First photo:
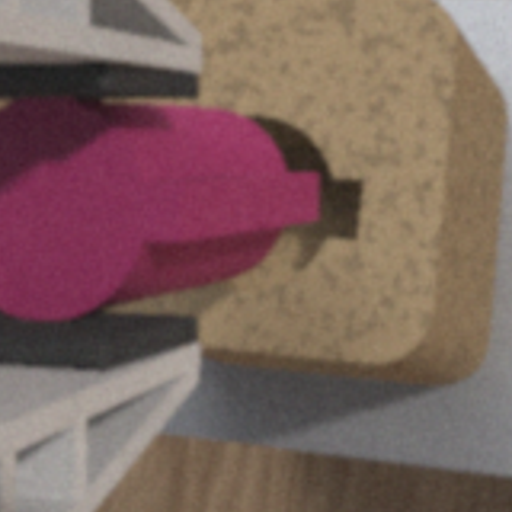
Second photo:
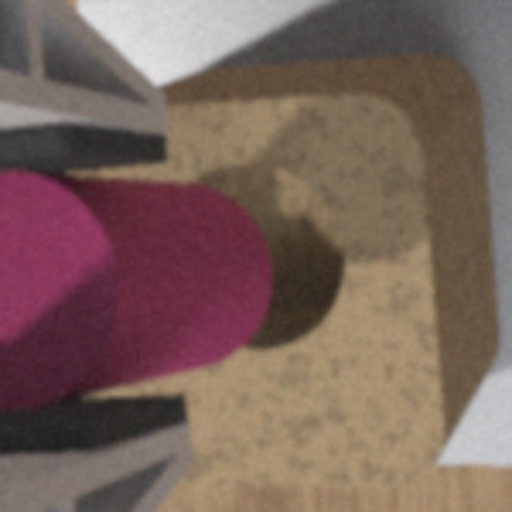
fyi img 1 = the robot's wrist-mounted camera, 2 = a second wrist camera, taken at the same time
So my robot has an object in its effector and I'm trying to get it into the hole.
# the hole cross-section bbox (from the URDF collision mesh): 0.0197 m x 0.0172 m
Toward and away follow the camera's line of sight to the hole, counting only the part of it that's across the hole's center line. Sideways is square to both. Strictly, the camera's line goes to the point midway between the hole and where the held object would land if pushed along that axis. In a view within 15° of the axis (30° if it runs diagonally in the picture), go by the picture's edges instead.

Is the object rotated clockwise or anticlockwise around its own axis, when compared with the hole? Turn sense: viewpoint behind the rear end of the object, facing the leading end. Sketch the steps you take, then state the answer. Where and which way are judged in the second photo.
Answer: Across its leading end, its midline runs from (175,183) to (189,369)
Matched to the hole, that would run from (179,183) to (185,369)
So it's rolled about 2° anticlockwise
=> Anticlockwise
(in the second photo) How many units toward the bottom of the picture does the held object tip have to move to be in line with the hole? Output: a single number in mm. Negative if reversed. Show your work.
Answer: Leading end at (182,276), hole at (251,257)
Gap along the axis ≈ 15.2 mm
Pushed straight in, it lands at (237,237)
Its miss has a component of 19.0 px toward the top of the picture
Scale that way ≈ 10.85 px/mm
Offset = 19.0 / 10.85 = 1.8 mm
=> 1.8
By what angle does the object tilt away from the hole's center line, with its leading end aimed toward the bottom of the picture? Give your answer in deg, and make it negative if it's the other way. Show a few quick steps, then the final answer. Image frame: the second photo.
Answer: Leading end at (182,276)
30 mm back along its center line: (25,289)
If it were straight, that would be at (32,381)
The difference has a component of 88.6 px toward the top of the picture
At about 14.72 px/mm, that's 88.6 / 14.72 = 6.0 mm
Its rear end leans asin(6.0 / 30) = 12° that way, so its leading end points toward the bottom of the picture
=> 12
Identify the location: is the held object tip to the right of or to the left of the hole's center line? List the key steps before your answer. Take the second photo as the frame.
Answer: Leading end at (182,276), hole at (251,257)
Gap along the axis ≈ 15.2 mm
Pushed straight in, it lands at (237,237)
Its miss has a component of 13.8 px to the left
Scale that way ≈ 10.7 px/mm
Offset = 13.8 / 10.7 = 1.3 mm
=> Left
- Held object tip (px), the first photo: (205,194)
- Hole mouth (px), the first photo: (249,202)
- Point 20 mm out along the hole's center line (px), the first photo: (177,162)
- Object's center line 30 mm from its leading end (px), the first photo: (58,207)
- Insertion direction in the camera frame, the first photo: [0.35, 0.21, 0.91]
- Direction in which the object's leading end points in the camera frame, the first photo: [0.36, 0.01, 0.93]
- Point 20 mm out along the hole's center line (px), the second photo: (177,313)
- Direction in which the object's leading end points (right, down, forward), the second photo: [0.36, 0.01, 0.93]
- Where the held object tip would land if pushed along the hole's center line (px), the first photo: (257,222)
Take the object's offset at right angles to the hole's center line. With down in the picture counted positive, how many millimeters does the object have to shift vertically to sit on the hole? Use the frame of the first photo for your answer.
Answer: -1.3 mm
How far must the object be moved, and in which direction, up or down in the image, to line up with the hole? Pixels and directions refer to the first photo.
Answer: 1.3 mm up
